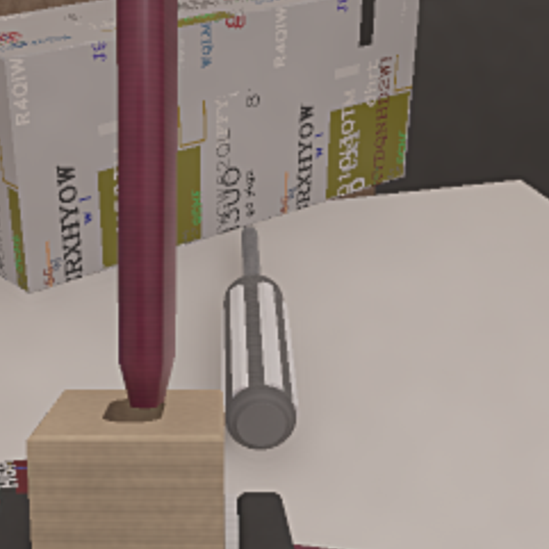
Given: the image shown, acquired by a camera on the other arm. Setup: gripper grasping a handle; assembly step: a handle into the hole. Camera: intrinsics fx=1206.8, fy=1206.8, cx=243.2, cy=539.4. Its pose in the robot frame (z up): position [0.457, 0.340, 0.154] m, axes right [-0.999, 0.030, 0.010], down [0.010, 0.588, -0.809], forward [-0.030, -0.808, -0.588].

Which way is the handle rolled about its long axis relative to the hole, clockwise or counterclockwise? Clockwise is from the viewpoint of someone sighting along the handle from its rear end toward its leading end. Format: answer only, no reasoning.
clockwise
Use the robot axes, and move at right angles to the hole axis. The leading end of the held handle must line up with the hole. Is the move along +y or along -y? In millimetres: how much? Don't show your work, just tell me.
1.5 mm +y
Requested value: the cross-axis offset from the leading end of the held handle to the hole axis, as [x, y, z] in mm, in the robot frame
[1.1, 1.5, 0.5]
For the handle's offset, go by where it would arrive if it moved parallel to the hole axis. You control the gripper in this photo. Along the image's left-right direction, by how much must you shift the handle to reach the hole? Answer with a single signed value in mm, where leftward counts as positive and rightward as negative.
+1.1 mm
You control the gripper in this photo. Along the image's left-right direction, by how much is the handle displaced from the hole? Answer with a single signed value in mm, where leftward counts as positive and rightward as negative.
-1.1 mm
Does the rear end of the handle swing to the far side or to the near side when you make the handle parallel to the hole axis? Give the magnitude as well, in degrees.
2° to the near side
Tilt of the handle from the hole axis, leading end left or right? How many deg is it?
1° left
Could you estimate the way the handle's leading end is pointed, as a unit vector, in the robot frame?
[0.02, 0.37, -0.93]
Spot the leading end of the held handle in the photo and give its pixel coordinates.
[147, 403]
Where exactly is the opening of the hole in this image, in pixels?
[134, 409]
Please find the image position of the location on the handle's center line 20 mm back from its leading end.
[148, 164]
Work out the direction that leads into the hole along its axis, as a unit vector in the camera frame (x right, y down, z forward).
[0.00, 0.96, 0.29]
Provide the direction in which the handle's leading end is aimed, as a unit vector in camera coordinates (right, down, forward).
[-0.02, 0.97, 0.25]
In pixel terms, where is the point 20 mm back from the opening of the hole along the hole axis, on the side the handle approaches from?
[128, 167]
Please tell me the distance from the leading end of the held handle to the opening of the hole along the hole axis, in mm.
0.3
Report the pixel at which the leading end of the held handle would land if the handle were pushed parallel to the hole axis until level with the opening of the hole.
[147, 406]
